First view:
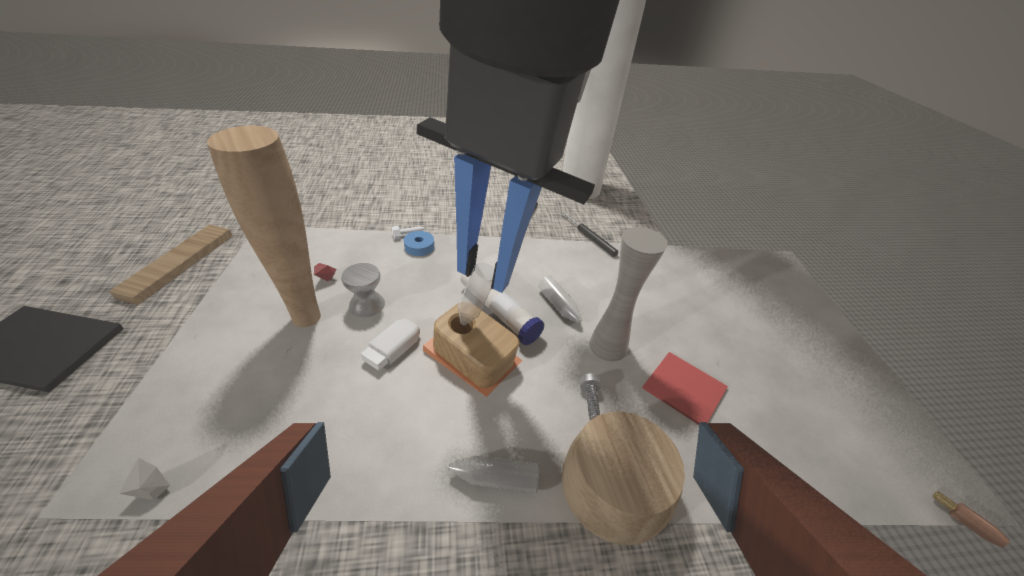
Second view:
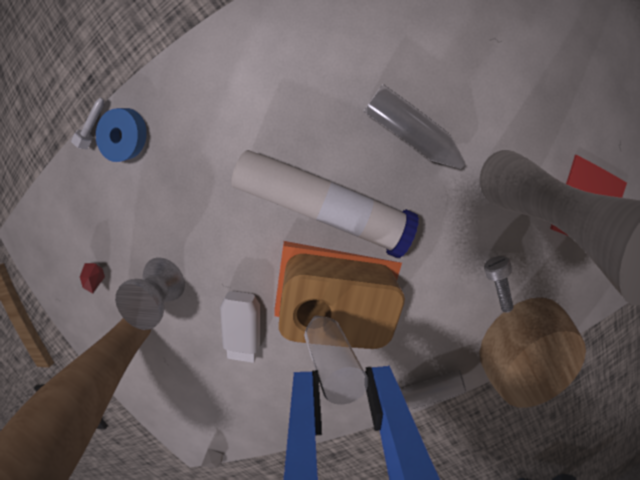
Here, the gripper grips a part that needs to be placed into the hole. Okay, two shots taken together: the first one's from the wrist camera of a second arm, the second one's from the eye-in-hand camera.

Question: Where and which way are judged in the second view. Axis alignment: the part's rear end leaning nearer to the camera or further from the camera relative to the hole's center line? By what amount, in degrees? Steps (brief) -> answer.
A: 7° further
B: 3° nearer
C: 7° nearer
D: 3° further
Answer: Tip at (316, 319)
50 mm back along its center line: (343, 381)
If it were straight, that would be at (322, 398)
The difference has a component of 12.6 px nearer to the camera
At about 1.93 px/mm, that's 12.6 / 1.93 = 6.5 mm
Its rear end leans asin(6.5 / 50) = 7° that way, so its tip points further from the camera
Answer: C

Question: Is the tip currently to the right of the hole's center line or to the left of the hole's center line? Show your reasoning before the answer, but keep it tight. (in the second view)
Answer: Tip at (316, 319), hole at (314, 316)
Gap along the axis ≈ 1.6 mm
Pushed straight in, it lands at (316, 317)
Its miss has a component of 2.4 px to the right
Scale that way ≈ 2.12 px/mm
Offset = 2.4 / 2.12 = 1.1 mm
Answer: Right

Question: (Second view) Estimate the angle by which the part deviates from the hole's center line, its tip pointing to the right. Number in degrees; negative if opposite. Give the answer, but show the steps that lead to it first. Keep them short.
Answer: Tip at (316, 319)
50 mm back along its center line: (343, 381)
If it were straight, that would be at (322, 398)
The difference has a component of 21.6 px to the right
At about 2.89 px/mm, that's 21.6 / 2.89 = 7.5 mm
Its rear end leans asin(7.5 / 50) = 9° that way, so its tip points to the left
Answer: -9
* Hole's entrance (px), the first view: (462, 323)
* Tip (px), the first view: (463, 323)
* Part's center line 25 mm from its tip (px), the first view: (473, 299)
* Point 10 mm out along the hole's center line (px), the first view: (463, 314)
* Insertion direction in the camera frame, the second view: [-0.05, -0.40, 0.92]
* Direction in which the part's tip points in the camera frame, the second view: [-0.19, -0.26, 0.95]
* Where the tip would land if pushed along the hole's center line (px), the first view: (463, 324)

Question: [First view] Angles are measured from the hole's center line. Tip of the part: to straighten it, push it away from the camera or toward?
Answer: Away

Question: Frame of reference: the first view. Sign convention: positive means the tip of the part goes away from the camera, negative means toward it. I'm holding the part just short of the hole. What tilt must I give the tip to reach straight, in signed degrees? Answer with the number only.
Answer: 3
